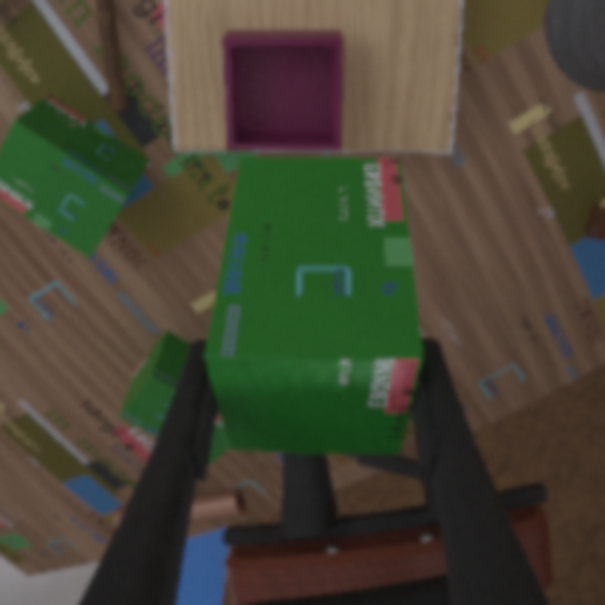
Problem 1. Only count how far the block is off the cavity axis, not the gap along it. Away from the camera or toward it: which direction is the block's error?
Away from the camera.
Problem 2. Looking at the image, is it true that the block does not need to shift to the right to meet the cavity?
Yes
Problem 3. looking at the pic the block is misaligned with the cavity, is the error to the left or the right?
to the right
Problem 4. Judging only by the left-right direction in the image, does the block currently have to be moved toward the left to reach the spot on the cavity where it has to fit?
Yes
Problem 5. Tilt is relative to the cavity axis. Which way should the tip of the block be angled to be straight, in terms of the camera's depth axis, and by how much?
Away from the camera, 15.9°
